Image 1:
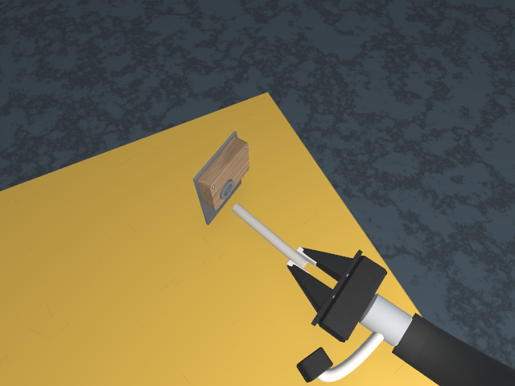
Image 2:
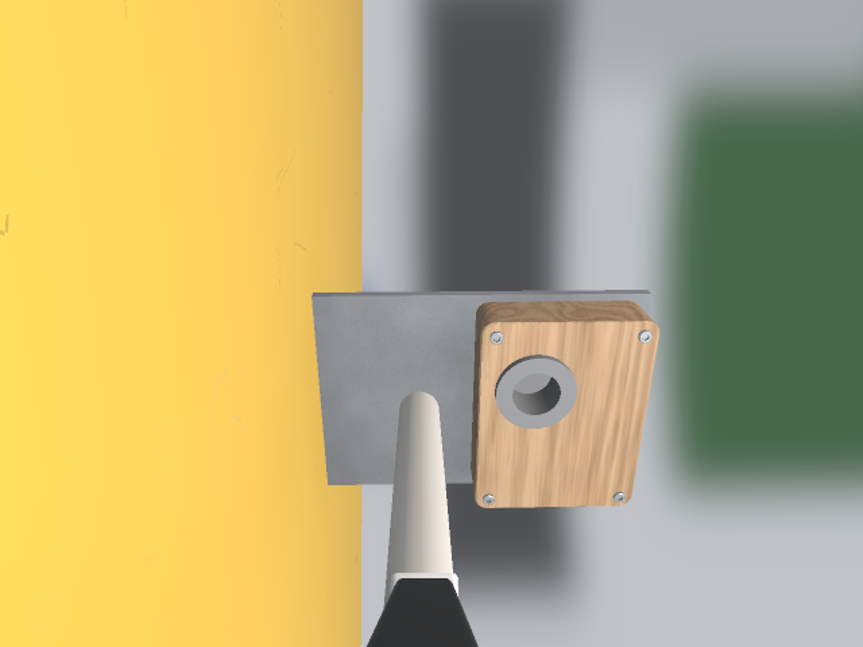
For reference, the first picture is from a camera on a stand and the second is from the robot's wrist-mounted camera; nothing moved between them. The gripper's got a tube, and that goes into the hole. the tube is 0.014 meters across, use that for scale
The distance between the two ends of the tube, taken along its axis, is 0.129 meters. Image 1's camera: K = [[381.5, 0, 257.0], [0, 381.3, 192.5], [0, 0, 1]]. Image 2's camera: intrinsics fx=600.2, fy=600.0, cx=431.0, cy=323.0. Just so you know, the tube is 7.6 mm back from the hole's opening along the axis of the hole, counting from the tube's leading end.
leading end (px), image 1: (235, 207)
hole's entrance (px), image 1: (228, 190)
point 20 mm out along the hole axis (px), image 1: (240, 197)
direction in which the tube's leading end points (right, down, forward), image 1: [-0.73, -0.59, 0.34]
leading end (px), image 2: (419, 410)
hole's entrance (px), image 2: (536, 394)
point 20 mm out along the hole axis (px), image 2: (547, 425)
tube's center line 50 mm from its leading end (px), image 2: (419, 480)
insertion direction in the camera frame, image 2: [-0.02, -0.41, 0.91]
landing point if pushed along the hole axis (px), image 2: (419, 399)
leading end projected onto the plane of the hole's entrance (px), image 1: (230, 204)
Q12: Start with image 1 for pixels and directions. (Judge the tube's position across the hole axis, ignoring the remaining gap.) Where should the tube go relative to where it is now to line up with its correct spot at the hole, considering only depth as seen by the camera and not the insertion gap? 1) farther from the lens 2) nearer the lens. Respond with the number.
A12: 2
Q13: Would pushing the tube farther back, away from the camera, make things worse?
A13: Yes
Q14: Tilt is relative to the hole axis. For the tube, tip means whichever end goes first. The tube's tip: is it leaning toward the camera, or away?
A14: away
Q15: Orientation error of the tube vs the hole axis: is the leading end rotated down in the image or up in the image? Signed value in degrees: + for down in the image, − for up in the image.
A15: -9
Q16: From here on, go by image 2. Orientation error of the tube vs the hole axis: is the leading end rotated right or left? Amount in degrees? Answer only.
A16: left, 2°
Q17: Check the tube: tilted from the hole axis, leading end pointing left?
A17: yes
